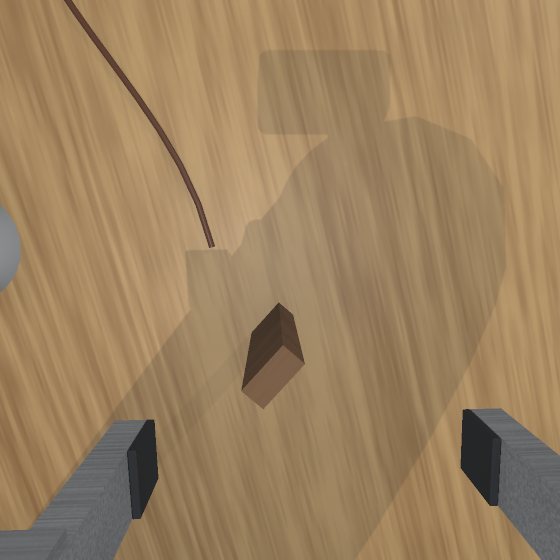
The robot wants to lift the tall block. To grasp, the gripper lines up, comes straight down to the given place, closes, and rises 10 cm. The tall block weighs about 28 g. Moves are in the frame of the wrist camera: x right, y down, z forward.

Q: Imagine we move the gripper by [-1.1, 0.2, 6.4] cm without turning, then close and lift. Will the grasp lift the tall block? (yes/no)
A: no

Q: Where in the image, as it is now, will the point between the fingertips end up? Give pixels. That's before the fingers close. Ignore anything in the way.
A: [275, 391]

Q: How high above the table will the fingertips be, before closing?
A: 11.7 cm

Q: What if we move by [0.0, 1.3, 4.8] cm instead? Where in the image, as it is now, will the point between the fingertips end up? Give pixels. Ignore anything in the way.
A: [301, 428]

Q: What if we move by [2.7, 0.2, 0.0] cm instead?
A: [398, 449]

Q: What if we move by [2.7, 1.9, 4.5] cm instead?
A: [367, 445]

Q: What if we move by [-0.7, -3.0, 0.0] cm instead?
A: [286, 345]

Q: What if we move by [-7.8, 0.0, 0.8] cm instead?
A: [64, 433]

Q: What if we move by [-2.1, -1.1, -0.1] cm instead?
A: [239, 406]

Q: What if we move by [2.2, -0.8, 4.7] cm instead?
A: [354, 379]
